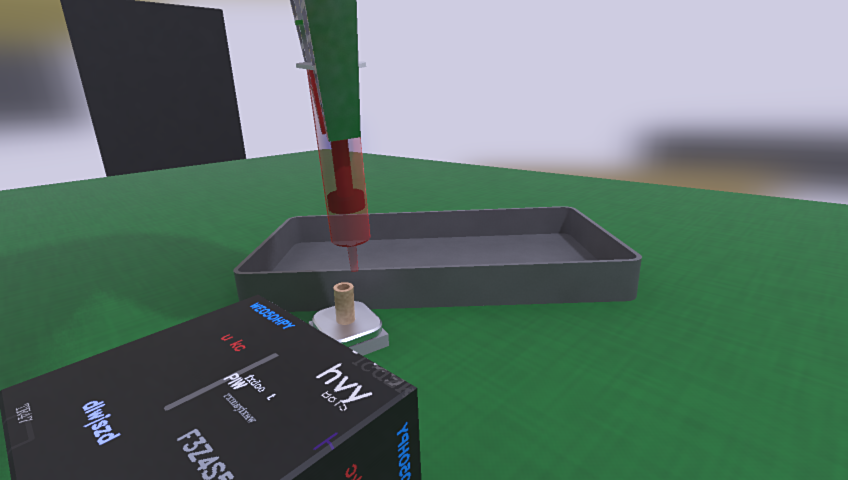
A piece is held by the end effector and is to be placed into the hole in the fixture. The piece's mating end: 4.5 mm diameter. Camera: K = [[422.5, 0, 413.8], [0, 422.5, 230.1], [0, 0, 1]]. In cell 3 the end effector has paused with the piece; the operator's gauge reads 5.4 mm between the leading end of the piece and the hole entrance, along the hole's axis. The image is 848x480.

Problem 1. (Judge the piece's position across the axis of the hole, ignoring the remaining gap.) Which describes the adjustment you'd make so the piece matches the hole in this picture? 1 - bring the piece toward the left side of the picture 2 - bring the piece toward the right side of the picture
1
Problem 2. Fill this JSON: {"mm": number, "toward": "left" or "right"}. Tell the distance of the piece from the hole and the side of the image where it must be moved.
{"mm": 6, "toward": "left"}
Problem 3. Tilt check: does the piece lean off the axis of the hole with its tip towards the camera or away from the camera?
away
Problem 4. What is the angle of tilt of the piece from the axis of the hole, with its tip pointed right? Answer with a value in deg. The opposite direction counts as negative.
3
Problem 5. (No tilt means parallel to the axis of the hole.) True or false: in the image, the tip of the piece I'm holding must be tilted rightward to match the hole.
False
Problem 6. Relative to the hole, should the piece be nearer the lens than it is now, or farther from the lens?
Nearer
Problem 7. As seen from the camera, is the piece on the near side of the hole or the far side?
far
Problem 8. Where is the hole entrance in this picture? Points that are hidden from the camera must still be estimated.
(343, 287)
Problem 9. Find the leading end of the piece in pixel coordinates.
(354, 270)
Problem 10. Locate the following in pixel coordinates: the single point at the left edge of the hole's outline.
(337, 287)
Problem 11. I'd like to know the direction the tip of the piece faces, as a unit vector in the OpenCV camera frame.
[0.04, 0.90, 0.43]
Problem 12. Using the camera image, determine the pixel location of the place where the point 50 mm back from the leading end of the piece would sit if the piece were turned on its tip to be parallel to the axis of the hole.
(348, 167)
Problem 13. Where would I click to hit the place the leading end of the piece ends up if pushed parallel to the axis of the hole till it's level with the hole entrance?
(355, 280)
